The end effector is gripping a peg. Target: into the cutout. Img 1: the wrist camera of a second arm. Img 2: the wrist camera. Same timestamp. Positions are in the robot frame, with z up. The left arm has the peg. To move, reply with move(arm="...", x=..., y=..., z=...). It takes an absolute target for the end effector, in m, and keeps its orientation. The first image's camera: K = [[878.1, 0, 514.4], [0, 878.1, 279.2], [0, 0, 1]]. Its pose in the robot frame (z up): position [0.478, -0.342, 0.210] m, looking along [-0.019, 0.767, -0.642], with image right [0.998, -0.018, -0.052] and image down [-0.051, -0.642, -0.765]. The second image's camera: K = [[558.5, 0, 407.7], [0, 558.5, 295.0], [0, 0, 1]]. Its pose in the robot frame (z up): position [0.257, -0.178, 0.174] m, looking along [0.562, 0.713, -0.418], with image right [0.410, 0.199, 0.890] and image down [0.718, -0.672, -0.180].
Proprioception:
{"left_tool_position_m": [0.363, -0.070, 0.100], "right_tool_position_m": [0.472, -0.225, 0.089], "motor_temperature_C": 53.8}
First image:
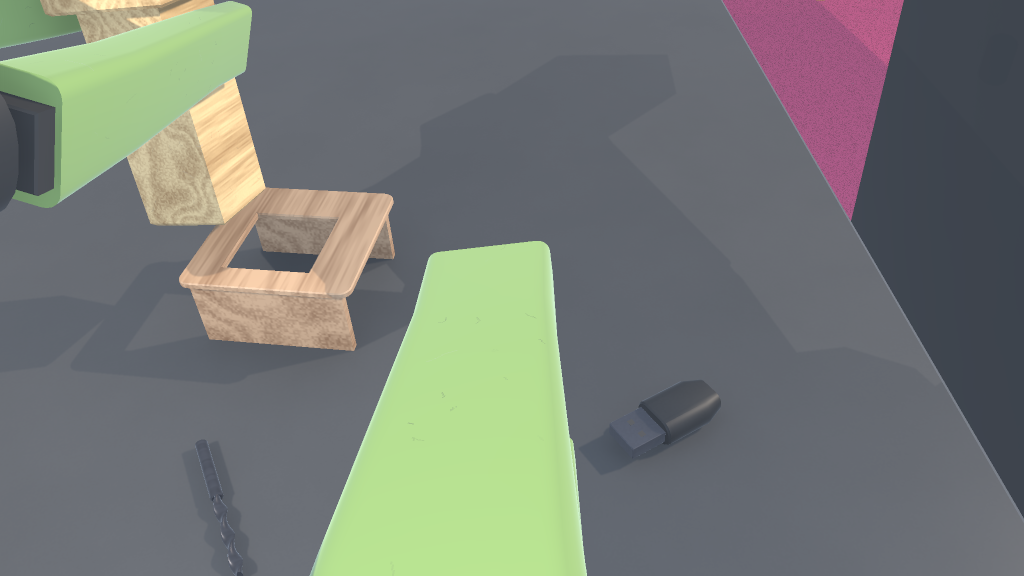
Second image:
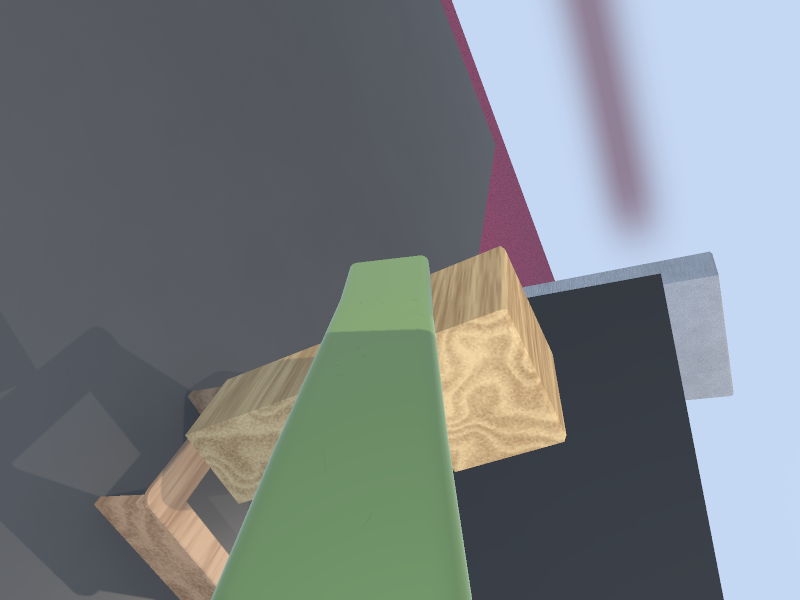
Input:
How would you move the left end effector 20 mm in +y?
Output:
move(arm="left", x=0.363, y=-0.050, z=0.100)
